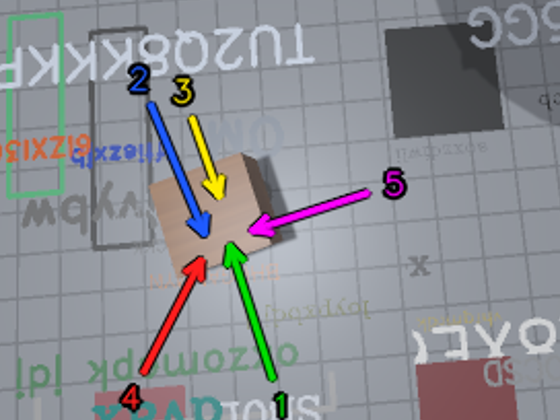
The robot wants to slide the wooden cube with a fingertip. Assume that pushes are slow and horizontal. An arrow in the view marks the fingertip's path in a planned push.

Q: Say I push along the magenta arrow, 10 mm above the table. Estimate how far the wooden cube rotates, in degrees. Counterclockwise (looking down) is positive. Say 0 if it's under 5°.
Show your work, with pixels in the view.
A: The push goes from (367, 193) to (253, 230).
In the view, it goes mostly left.
The center of mass is at (219, 214).
The push's line passes below the center of mass.
Pushing left, below the center of mass, turns it clockwise.
Answer: -18
